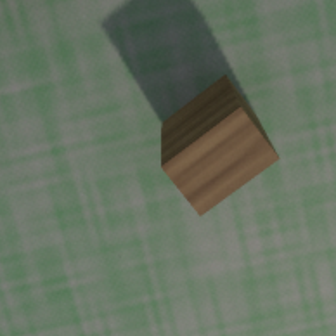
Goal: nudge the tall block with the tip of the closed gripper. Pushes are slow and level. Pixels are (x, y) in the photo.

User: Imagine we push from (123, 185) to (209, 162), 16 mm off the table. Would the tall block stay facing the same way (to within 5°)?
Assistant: No.
